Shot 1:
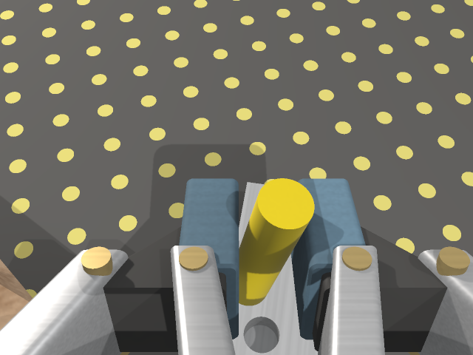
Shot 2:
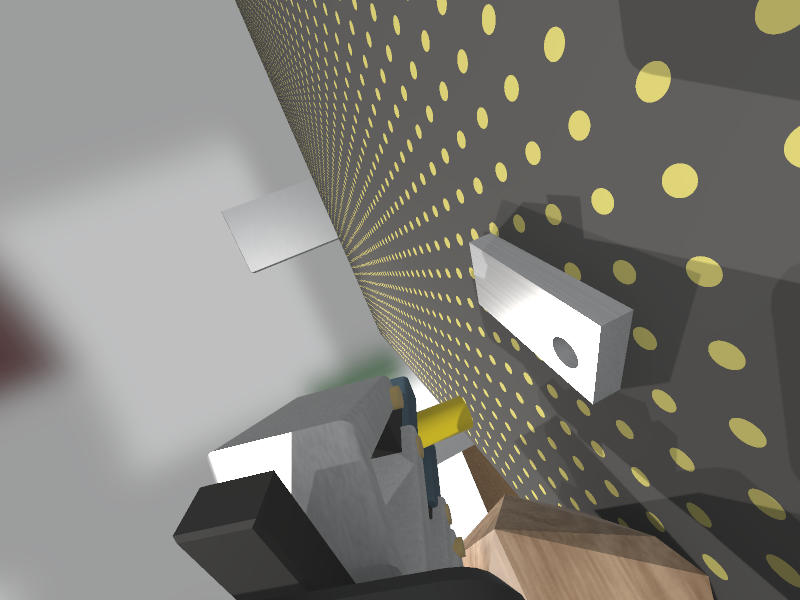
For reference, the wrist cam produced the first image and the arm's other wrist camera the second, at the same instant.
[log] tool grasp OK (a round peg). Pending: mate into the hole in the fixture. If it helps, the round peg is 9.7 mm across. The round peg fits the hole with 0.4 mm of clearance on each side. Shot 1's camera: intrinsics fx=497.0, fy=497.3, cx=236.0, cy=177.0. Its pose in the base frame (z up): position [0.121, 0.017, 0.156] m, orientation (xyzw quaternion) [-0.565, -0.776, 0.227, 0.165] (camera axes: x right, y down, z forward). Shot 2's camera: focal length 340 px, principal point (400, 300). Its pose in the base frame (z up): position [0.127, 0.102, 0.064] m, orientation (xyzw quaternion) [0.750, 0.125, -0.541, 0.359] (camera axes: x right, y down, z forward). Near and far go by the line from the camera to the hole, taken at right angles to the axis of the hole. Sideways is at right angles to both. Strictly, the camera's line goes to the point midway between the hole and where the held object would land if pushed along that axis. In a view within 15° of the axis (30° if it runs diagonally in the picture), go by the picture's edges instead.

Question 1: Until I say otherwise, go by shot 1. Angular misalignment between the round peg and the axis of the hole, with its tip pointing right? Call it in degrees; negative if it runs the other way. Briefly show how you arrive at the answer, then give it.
Tip at (248, 285)
30 mm back along its center line: (274, 228)
If it were straight, that would be at (251, 226)
The difference has a component of 23.0 px right
At about 5.49 px/mm, that's 23.0 / 5.49 = 4.2 mm
Its back end leans asin(4.2 / 30) = 8° that way, so its tip points left
So: -8
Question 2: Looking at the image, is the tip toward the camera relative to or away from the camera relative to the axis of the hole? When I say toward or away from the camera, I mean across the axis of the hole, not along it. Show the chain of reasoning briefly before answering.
Shot 1: tip at (248, 285), hole at (261, 334)
Shot 2: tip at (464, 412), hole at (564, 352)
Let g be the gap along the axis, d the offset away from shot 1's camera, and s the offset to the right in shot 1
s ≈ -4.8 mm
In shot 1 it looks 10.2 mm out along the axis: 0.26 g + 0.96 d + 0.06 s = 10.2
In shot 2 it looks 32.8 mm out along the axis: 0.88 g + 0.29 d - 0.37 s = 32.8
Solving: g = 34.8 mm, d = 1.5 mm
So: Away
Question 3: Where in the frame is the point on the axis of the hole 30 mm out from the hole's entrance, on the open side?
(266, 300)
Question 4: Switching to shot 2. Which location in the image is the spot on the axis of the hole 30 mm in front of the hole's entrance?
(478, 397)
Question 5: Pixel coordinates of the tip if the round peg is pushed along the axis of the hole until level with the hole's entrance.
(561, 361)
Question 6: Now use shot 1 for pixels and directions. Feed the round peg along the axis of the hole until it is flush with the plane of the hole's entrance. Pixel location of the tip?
(245, 327)
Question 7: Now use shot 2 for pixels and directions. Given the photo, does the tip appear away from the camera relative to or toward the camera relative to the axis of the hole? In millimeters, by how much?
Away, 4.6 mm
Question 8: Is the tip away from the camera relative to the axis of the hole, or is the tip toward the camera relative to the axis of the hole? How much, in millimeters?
Away, 4.6 mm
